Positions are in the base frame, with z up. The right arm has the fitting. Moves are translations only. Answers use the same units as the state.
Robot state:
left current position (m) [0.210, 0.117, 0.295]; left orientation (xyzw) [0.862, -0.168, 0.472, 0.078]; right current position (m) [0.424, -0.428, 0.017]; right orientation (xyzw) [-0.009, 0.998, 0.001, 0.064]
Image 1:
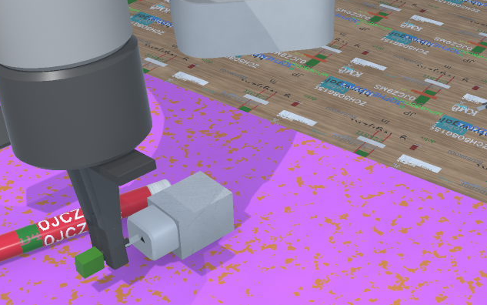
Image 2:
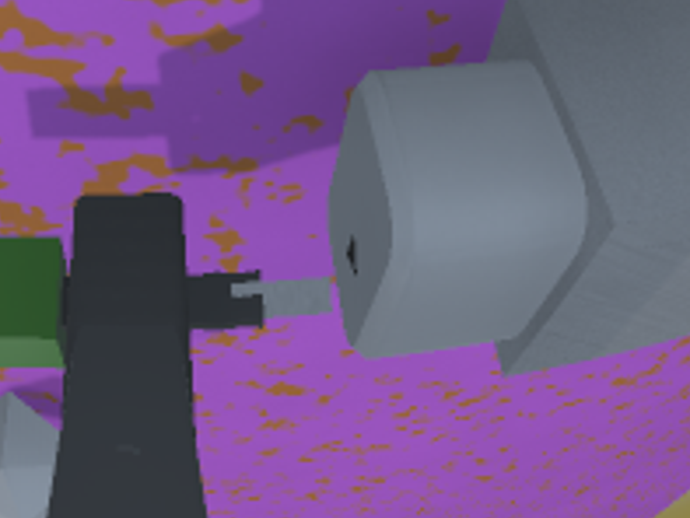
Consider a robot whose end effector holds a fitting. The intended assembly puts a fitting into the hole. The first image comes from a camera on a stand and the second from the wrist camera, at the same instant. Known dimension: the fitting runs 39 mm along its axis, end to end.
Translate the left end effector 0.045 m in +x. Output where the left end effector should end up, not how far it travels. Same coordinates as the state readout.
[0.255, 0.117, 0.295]
